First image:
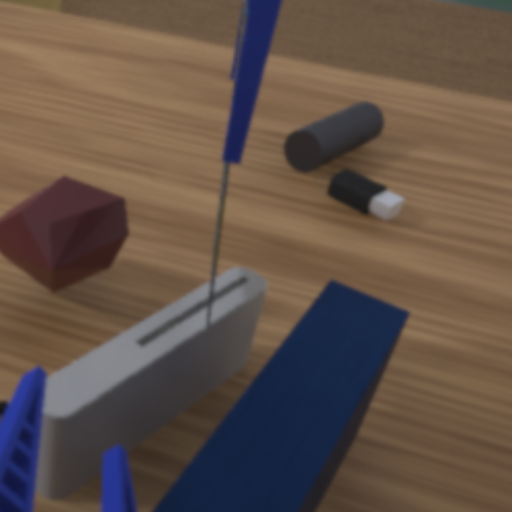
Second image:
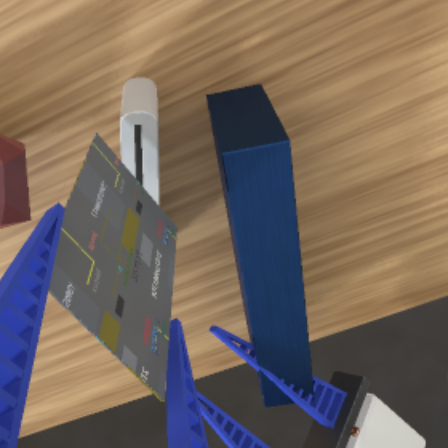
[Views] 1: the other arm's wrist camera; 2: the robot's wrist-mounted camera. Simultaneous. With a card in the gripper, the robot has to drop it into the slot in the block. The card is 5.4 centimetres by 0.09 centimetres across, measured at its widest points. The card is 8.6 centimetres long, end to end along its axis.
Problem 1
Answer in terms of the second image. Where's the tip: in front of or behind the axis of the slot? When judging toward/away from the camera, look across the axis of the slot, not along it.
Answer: In front

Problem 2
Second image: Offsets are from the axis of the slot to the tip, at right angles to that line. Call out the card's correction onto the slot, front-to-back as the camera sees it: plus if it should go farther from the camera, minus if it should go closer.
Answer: +6.3 mm

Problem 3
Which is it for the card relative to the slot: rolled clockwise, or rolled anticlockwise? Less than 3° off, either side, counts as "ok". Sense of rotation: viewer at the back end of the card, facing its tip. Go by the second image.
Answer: Anticlockwise

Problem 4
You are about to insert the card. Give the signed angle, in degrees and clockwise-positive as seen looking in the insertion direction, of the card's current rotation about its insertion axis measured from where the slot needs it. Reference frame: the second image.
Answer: -36°

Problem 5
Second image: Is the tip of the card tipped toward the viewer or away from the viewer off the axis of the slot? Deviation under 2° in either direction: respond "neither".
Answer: neither

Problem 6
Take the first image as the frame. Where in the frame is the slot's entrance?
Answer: (196, 308)

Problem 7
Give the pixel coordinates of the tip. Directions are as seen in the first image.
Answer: (211, 280)

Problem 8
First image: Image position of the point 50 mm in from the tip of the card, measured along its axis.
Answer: (229, 138)

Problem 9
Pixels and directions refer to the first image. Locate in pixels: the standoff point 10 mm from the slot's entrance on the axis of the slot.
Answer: (201, 285)

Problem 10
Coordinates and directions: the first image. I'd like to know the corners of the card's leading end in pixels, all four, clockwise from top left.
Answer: (213, 243), (216, 243), (209, 324), (206, 324)

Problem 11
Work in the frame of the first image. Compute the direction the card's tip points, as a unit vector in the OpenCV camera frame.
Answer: [-0.03, 0.84, 0.54]

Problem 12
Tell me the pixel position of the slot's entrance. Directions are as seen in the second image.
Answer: (139, 184)

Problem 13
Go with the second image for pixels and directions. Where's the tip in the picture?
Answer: (138, 182)

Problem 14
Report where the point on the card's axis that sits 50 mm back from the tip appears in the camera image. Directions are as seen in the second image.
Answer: (121, 259)

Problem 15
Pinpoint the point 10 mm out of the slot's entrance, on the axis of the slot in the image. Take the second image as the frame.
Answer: (139, 197)

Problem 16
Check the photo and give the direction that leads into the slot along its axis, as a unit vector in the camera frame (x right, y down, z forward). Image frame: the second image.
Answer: [0.00, -0.51, 0.86]

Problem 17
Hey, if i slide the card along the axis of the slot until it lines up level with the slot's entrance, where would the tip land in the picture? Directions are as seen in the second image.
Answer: (138, 171)

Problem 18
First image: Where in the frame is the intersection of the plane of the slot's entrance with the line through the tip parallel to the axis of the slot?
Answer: (207, 300)

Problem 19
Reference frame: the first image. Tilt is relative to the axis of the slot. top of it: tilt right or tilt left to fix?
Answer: right
